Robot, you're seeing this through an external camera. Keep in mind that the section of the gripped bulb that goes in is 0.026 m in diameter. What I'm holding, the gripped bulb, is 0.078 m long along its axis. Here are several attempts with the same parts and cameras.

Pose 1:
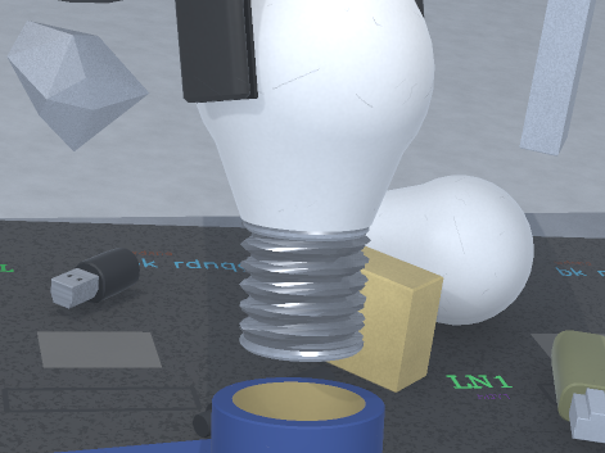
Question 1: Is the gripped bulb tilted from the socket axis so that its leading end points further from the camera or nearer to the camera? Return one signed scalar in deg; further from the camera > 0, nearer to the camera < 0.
0
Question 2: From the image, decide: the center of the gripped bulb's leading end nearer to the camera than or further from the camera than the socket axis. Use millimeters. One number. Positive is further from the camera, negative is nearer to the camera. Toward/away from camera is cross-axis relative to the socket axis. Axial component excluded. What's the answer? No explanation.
0.0
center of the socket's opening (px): [299, 400]

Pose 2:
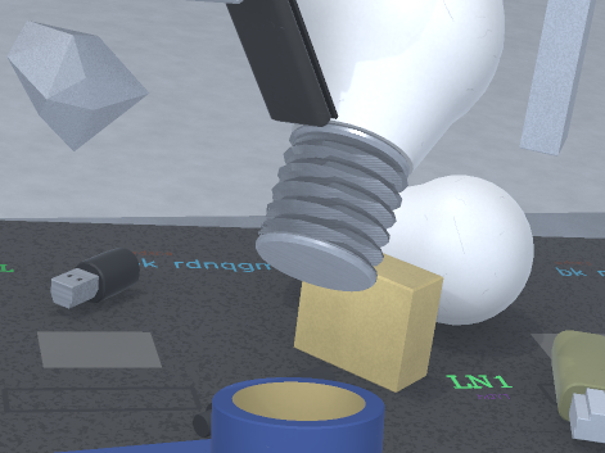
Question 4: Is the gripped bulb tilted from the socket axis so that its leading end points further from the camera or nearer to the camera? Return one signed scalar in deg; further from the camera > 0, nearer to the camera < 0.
-29
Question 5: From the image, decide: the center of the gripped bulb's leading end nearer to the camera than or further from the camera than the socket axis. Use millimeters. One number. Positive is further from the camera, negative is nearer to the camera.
-1.6
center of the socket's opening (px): [299, 400]

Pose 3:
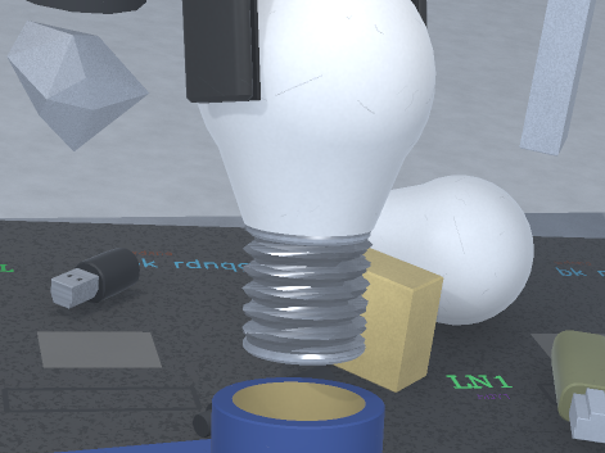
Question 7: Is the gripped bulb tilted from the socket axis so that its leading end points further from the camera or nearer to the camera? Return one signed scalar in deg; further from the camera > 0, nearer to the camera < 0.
0
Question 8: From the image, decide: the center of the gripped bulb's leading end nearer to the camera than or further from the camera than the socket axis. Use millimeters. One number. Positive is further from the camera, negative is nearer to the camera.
+2.4
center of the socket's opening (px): [299, 400]

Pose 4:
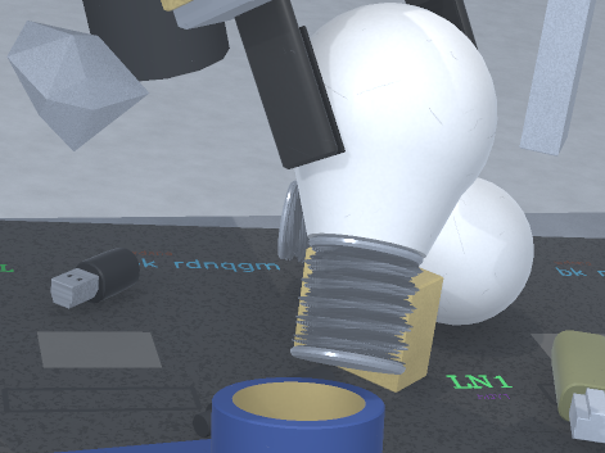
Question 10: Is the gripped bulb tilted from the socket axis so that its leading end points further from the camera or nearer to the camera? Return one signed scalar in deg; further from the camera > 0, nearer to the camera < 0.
-18
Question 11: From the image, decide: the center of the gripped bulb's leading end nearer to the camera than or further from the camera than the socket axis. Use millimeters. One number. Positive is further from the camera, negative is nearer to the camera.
+14.4
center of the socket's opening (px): [299, 400]

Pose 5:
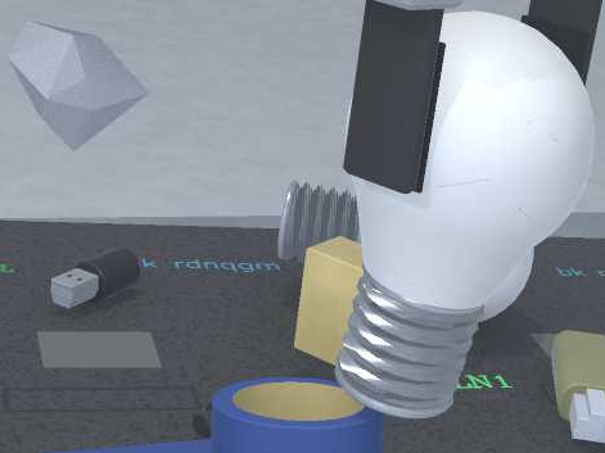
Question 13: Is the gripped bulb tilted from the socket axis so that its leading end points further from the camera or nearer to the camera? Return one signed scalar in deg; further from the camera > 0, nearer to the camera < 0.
+13
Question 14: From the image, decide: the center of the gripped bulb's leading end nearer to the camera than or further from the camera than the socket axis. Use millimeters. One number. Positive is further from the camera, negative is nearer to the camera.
+0.8
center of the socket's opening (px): [299, 400]
